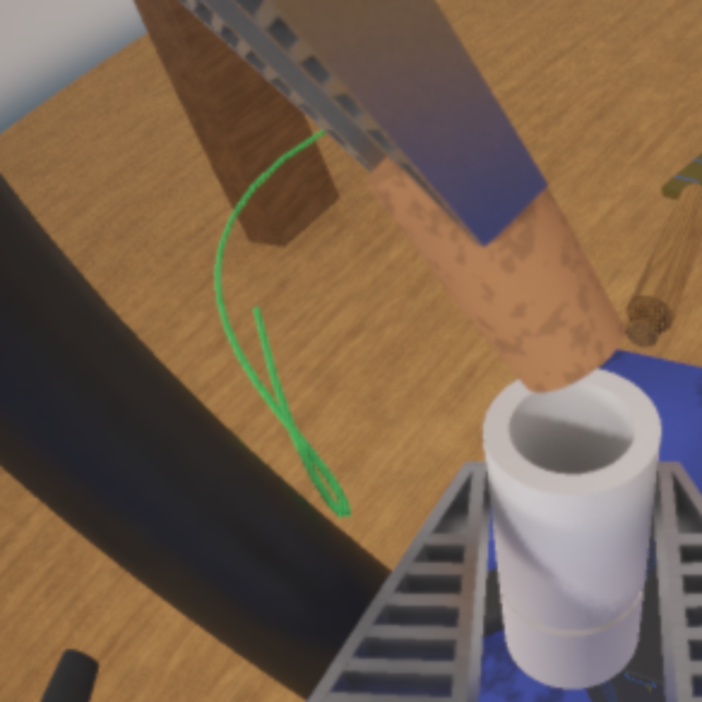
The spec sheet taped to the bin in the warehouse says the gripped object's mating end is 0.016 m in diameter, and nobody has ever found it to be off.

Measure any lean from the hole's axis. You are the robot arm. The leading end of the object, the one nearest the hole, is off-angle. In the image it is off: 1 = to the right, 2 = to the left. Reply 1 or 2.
1
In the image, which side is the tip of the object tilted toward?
Right
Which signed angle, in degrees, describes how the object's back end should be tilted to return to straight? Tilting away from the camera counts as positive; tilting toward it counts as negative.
-12°
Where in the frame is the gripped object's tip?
(572, 353)
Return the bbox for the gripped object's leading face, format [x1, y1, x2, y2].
[523, 316, 623, 392]
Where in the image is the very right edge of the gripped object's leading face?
(623, 328)
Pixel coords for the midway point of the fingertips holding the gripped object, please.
(482, 206)
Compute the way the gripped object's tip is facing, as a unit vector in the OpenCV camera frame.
[0.50, 0.73, 0.48]
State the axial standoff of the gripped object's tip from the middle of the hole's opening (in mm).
13
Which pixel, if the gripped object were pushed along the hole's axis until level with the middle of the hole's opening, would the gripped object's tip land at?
(572, 425)
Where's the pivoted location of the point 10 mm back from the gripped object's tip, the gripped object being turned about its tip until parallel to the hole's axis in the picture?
(572, 288)
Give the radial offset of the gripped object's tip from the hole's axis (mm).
0
